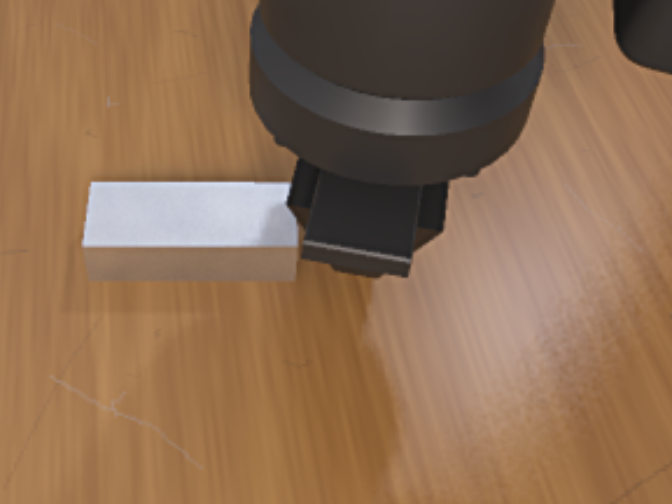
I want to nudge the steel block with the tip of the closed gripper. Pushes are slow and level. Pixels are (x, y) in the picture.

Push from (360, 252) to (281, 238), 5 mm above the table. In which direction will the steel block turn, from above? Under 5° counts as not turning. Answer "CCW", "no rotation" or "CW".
no rotation
